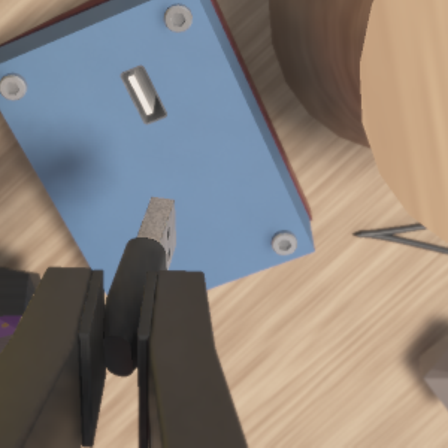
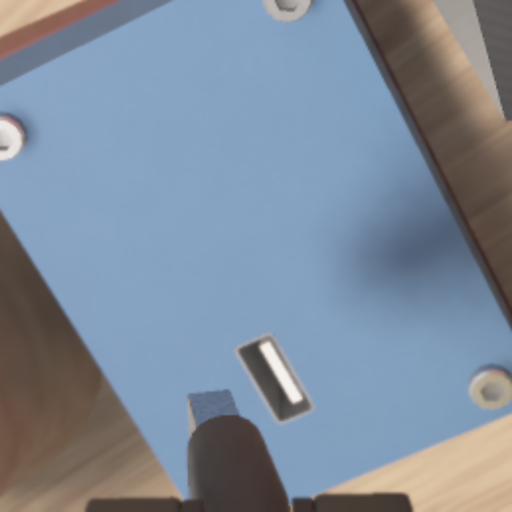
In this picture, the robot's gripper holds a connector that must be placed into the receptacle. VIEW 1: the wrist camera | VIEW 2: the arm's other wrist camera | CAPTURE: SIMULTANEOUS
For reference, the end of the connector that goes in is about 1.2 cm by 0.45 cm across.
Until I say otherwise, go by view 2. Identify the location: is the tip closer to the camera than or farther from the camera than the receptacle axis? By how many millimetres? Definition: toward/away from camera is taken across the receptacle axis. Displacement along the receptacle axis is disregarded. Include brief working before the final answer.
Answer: View 2: tip at (211, 447), receptacle at (275, 379)
View 1: tip at (164, 220), receptacle at (143, 95)
Let g be the gap along the axis, d the offset away from view 2's camera, and s the offset to the right in view 2
s ≈ -7.0 mm
In view 2 it looks 6.7 mm out along the axis: 0.56 g + 0.83 d + 0.03 s = 6.7
In view 1 it looks 22.2 mm out along the axis: 0.4 g - 0.91 d + 0.13 s = 22.2
Solving: g = 30.3 mm, d = -12.1 mm
Answer: Closer, 12.1 mm

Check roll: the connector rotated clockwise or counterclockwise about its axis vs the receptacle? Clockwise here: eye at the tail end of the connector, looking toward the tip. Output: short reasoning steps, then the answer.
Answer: Across its tip, its midline runs from (190, 450) to (233, 445)
Matched to the receptacle, that would run from (192, 459) to (231, 436)
So it's rolled about 25° clockwise
Answer: Clockwise

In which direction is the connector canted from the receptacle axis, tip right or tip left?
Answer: Left

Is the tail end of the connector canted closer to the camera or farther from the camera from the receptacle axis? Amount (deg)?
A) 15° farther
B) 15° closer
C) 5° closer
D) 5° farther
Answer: B
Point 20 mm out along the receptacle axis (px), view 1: (135, 135)
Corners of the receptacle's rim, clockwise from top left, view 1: (121, 74), (141, 66), (166, 115), (146, 123)
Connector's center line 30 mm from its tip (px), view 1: (119, 350)
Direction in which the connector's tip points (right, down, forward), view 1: [0.20, -0.59, 0.79]
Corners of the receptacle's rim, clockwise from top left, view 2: (236, 349), (270, 334), (312, 408), (279, 422)
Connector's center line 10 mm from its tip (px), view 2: (225, 490)
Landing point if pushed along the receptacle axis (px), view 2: (222, 295)
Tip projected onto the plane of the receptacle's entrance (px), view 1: (173, 148)

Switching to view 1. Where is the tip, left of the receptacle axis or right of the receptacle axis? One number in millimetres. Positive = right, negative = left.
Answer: 8.1

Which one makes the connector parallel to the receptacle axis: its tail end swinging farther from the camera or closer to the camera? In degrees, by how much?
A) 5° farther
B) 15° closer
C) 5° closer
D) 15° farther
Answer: B

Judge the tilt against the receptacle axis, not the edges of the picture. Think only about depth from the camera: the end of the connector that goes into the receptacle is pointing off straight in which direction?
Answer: Toward the camera
